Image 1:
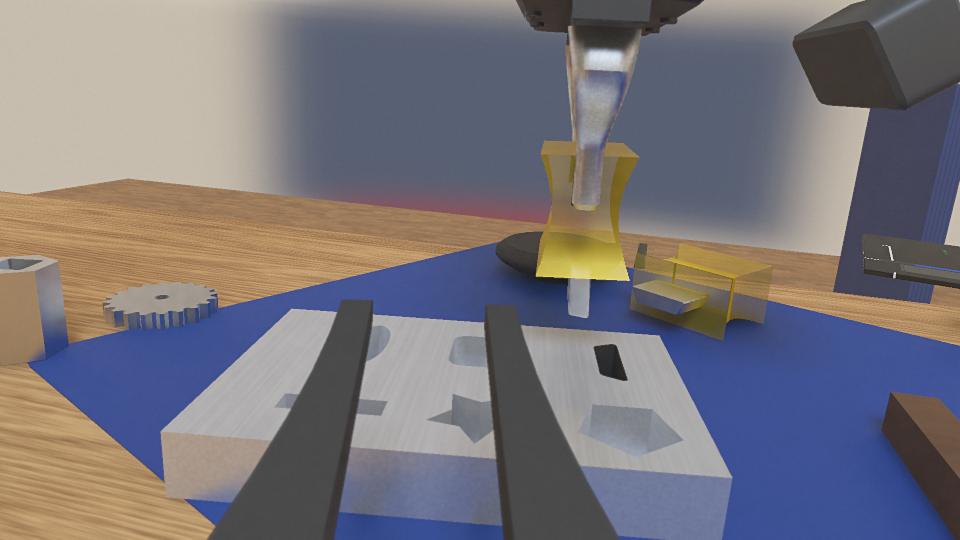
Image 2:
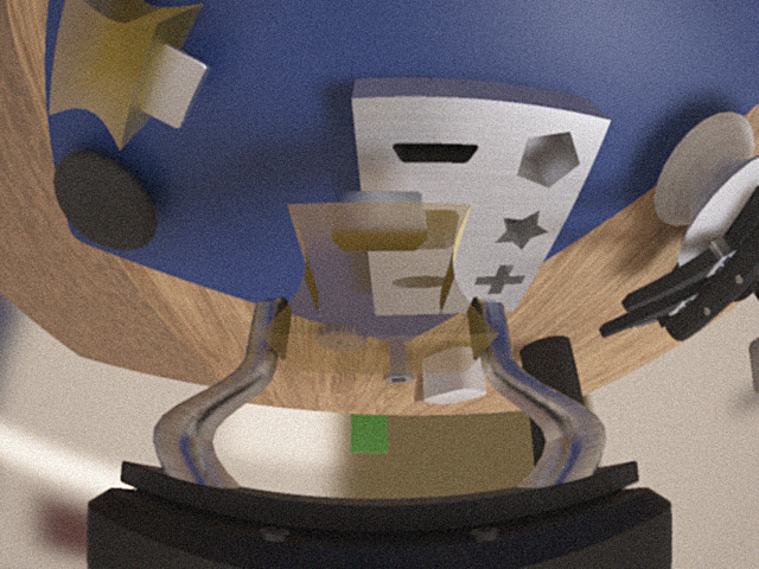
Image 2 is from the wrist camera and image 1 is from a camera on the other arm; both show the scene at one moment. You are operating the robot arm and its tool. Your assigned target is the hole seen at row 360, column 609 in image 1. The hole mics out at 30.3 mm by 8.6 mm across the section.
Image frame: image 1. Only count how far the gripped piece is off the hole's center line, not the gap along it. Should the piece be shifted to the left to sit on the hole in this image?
No

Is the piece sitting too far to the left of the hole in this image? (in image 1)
Yes

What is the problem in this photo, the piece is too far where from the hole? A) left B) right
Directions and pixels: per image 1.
A

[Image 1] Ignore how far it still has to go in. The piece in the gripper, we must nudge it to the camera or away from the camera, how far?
To the camera, 18.6 mm.

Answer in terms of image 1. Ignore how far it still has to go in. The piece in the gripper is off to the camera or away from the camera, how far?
Away from the camera, 18.6 mm.

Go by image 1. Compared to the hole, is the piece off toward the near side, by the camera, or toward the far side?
Toward the far side, 18.6 mm.

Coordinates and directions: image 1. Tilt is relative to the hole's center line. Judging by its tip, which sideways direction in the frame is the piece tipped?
Right

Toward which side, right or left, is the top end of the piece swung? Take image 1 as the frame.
left

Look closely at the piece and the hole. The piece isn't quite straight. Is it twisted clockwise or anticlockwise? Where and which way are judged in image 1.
clockwise

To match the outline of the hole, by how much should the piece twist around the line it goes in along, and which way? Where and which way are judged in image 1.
Anticlockwise, 2°.
